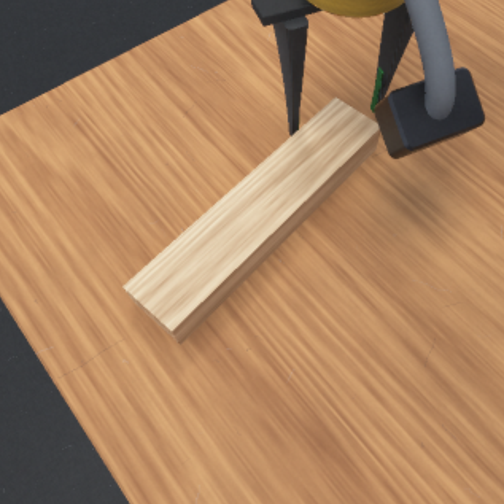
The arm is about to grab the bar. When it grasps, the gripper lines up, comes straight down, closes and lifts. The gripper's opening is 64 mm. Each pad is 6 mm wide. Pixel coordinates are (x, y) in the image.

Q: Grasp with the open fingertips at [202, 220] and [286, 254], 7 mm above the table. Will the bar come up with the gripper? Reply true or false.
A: true
